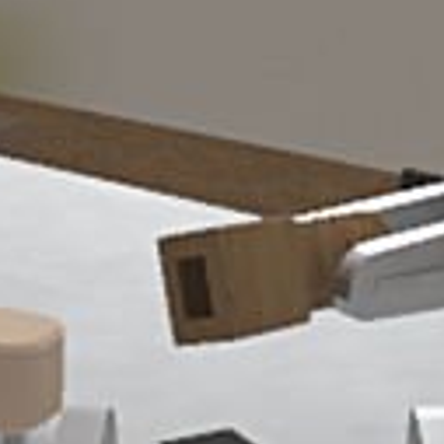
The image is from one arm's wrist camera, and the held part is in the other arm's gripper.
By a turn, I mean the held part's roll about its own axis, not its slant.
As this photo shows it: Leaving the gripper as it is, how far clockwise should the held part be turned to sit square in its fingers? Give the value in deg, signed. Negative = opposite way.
21
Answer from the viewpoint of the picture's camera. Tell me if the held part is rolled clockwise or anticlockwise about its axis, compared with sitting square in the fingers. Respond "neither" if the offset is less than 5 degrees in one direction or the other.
anticlockwise
